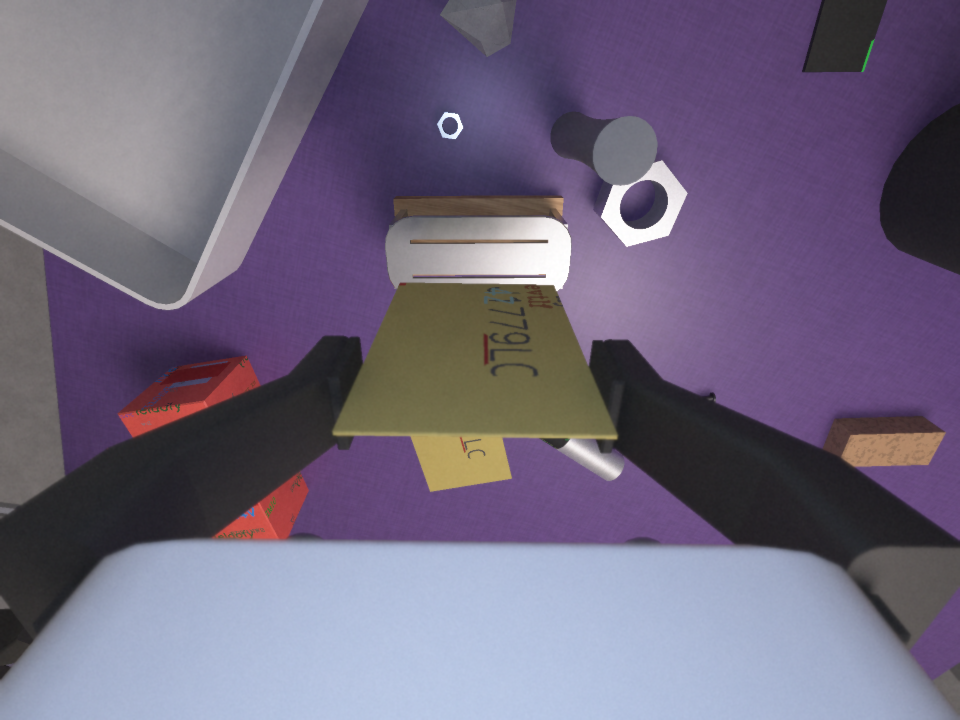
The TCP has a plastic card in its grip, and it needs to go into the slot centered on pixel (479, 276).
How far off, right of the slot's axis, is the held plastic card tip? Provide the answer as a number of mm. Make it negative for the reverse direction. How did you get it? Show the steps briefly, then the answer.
Tip at [477, 284], slot at [479, 276]
Gap along the axis ≈ 28.1 mm
Pushed straight in, it lands at [477, 261]
Its miss has a component of 2.0 px left
Scale that way ≈ 2.45 px/mm
Offset = 2.0 / 2.45 = 0.8 mm
Answer: -0.8

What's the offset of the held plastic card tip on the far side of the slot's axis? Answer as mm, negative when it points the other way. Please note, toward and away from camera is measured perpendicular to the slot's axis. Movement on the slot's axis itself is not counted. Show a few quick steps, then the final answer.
Tip at [477, 284], slot at [479, 276]
Gap along the axis ≈ 28.1 mm
Pushed straight in, it lands at [477, 261]
Its miss has a component of 15.0 px toward the camera
Scale that way ≈ 2.39 px/mm
Offset = 15.0 / 2.39 = 6.3 mm
Answer: -6.3

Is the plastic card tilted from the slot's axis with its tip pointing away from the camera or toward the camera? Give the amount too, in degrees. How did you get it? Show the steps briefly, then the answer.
Tip at [477, 284]
50 mm back along its center line: [476, 349]
If it were straight, that would be at [476, 349]
The difference has a component of 0.0 px toward the camera
At about 3.46 px/mm, that's 0.0 / 3.46 = 0.0 mm
Its rear end leans asin(0.0 / 50) = 0° that way
Answer: 0°

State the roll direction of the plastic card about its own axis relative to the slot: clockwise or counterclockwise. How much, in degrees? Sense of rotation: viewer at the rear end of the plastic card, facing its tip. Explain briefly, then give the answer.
Across its tip, its midline runs from [404, 283] to [549, 285]
Matched to the slot, that would run from [404, 284] to [549, 284]
So it's rolled about 1° clockwise
Answer: 1° clockwise

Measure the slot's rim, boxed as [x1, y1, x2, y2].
[414, 274, 544, 278]

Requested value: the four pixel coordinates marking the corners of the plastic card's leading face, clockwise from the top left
[404, 282], [549, 284], [549, 286], [404, 284]

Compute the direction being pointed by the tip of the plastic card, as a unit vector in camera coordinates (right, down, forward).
[0.00, -0.48, 0.88]

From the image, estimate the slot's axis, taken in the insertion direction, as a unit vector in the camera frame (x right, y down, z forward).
[0.00, -0.48, 0.88]

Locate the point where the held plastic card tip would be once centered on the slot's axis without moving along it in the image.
[479, 301]
